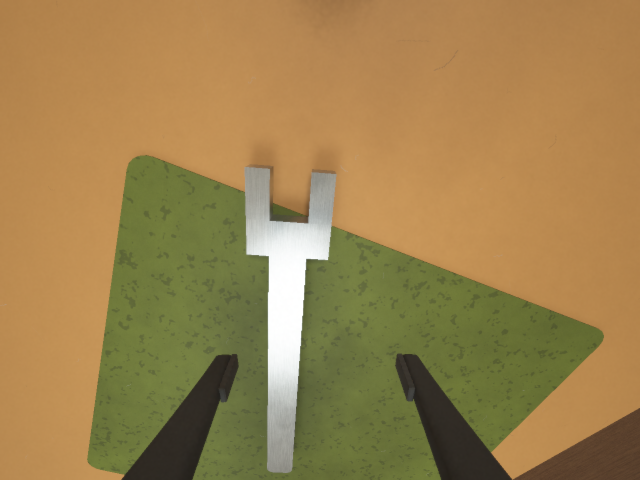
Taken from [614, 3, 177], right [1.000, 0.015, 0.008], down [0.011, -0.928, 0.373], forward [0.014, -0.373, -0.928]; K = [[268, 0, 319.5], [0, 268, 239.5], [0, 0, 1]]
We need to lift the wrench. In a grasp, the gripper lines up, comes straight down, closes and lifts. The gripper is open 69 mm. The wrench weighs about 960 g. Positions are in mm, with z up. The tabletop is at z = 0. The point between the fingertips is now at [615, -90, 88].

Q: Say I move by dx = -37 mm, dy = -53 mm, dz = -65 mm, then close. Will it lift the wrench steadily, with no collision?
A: No
